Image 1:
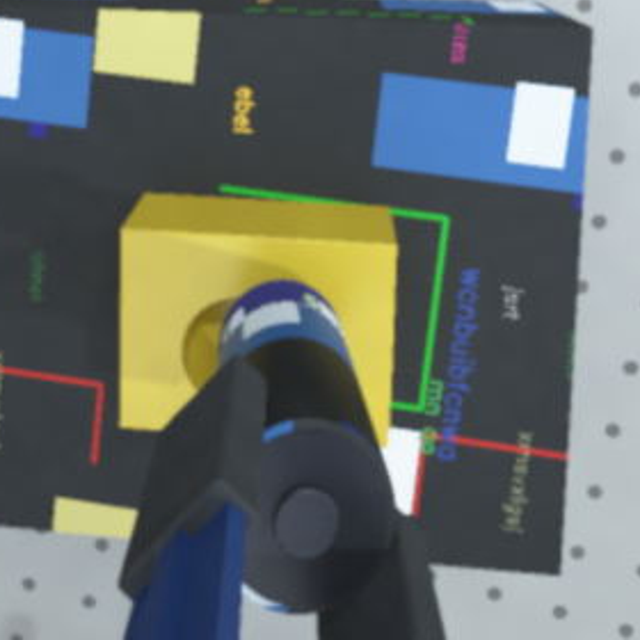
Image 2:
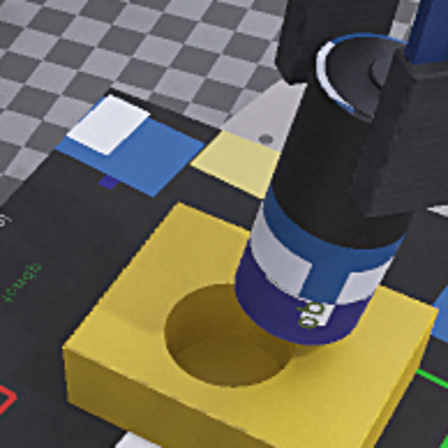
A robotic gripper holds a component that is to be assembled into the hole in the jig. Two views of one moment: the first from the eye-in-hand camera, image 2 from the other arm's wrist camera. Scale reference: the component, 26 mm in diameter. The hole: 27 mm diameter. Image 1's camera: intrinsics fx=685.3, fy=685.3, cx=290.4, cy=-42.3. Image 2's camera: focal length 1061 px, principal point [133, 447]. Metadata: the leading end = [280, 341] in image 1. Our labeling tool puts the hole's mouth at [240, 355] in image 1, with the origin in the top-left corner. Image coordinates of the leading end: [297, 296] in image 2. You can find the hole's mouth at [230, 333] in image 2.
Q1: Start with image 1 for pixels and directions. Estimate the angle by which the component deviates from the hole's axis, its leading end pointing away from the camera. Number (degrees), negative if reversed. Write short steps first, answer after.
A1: Leading end at [280, 341]
50 mm back along its center line: [305, 518]
If it were straight, that would be at [250, 567]
The difference has a component of 53.5 px toward the camera
At about 6.69 px/mm, that's 53.5 / 6.69 = 8.0 mm
Its rear end leans asin(8.0 / 50) = 9° that way, so its leading end points away from the camera
Final answer: +9
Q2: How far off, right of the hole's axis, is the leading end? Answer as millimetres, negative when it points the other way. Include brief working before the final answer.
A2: Leading end at [280, 341], hole at [240, 355]
Gap along the axis ≈ 7.9 mm
Pushed straight in, it lands at [283, 319]
Its miss has a component of 36.1 px right
Scale that way ≈ 4.48 px/mm
Offset = 36.1 / 4.48 = 8.1 mm
Final answer: +8.1
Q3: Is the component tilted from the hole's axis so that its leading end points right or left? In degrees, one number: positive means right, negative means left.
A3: -7
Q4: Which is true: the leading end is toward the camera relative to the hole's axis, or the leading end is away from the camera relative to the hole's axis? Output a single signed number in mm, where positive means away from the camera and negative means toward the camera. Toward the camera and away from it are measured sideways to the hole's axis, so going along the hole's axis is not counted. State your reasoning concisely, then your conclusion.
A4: Image 1: leading end at [280, 341], hole at [240, 355]
Image 2: leading end at [297, 296], hole at [230, 333]
Let g be the gap along the axis, d the offset away from image 1's camera, and s the offset to the right in image 1
s ≈ 8.1 mm
In image 1 it looks -4.1 mm out along the axis: 0.57 g + 0.82 d - 0.03 s = -4.1
In image 2 it looks 8.5 mm out along the axis: 0.63 g - 0.66 d - 0.4 s = 8.5
Solving: g = 7.9 mm, d = -10.2 mm
Final answer: -10.2
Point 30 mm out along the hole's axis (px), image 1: [217, 462]
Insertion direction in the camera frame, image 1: [0.07, -0.07, 1.00]
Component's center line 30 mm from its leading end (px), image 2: [350, 178]
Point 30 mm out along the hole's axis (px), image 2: [241, 226]
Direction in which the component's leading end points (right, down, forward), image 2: [-0.19, 0.57, 0.80]
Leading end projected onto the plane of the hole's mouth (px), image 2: [292, 322]
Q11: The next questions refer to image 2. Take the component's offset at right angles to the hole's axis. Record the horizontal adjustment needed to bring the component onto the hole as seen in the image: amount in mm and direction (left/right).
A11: 12.0 mm left
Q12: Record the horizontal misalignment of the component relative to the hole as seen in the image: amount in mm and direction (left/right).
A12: 12.0 mm right
